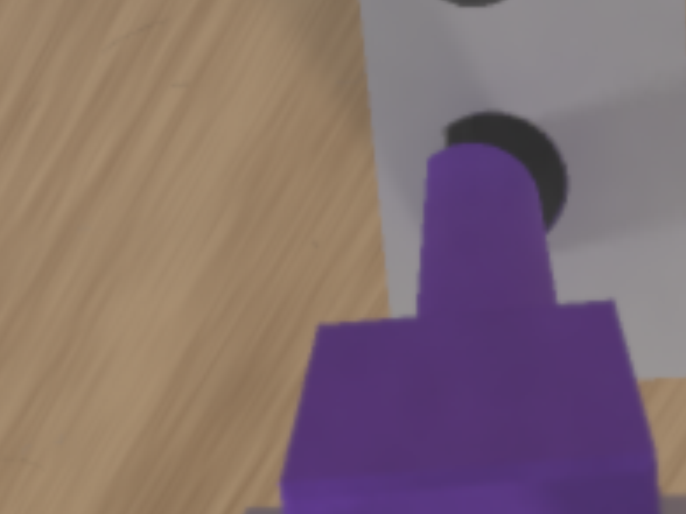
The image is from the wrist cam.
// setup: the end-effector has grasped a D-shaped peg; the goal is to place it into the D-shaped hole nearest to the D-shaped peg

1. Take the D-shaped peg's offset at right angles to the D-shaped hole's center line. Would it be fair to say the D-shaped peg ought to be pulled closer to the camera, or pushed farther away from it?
pulled
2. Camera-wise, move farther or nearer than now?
Nearer
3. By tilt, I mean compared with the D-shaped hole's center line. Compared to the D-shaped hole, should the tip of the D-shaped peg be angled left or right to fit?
Right.
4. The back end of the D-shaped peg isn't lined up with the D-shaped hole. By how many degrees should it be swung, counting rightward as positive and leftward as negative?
-4°
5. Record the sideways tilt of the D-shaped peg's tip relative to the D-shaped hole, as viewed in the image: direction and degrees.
Left, 4°
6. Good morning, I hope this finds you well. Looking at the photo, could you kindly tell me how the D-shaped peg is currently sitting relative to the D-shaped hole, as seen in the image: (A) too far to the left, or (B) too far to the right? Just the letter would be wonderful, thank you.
A
